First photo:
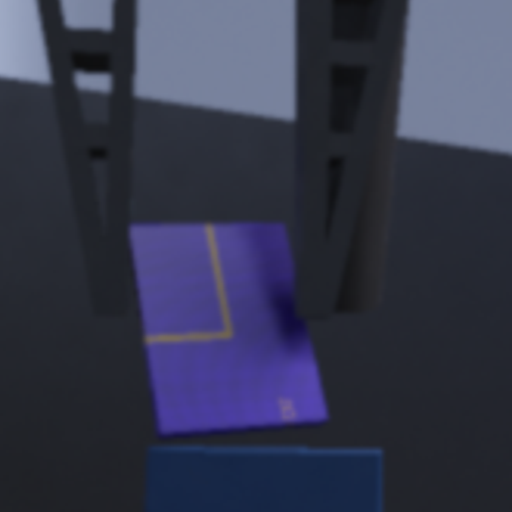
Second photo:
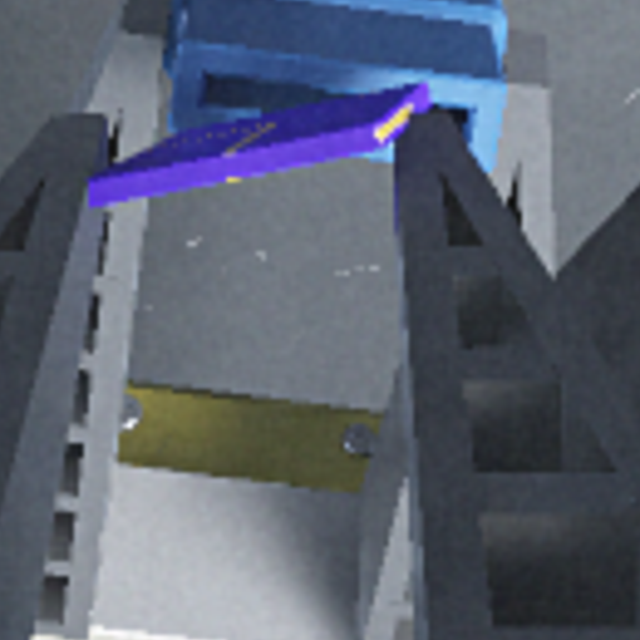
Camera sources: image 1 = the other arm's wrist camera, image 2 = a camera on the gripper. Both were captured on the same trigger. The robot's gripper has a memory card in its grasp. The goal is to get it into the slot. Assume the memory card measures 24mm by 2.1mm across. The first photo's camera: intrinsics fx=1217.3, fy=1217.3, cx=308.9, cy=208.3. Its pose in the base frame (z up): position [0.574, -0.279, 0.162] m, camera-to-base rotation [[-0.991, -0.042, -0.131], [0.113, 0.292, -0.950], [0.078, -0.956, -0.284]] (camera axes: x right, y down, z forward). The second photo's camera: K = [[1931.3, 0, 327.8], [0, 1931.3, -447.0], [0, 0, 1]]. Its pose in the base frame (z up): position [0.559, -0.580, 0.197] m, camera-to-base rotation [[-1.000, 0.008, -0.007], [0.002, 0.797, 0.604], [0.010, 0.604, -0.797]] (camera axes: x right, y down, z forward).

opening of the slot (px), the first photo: (265, 448)
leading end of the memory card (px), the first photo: (244, 430)
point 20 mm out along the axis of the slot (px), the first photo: (269, 302)
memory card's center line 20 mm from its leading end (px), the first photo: (219, 299)
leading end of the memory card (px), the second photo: (305, 116)
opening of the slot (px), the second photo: (336, 109)
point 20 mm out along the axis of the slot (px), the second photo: (339, 215)
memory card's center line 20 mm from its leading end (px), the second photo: (261, 145)
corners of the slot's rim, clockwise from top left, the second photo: (207, 77), (469, 111), (464, 141), (203, 107)
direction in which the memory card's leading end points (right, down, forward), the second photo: [0.17, 0.16, 0.97]
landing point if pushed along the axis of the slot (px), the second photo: (305, 105)
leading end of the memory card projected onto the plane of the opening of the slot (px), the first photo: (244, 448)
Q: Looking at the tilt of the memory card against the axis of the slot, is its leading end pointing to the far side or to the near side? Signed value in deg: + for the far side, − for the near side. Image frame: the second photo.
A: 19
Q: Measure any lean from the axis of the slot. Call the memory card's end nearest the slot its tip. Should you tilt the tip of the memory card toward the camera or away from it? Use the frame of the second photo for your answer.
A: toward
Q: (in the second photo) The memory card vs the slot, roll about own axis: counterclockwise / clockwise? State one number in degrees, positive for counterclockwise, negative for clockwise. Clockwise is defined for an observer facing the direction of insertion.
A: 22
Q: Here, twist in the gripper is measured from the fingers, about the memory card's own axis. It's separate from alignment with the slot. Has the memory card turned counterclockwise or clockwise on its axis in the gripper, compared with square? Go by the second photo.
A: counterclockwise
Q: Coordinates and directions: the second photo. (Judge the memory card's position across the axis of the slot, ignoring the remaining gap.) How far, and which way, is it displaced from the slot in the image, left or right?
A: 3 mm left
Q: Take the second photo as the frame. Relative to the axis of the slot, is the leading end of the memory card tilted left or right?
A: right
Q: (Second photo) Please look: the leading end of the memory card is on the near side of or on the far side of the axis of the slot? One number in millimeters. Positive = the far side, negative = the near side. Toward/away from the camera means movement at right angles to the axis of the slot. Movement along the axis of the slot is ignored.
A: 0
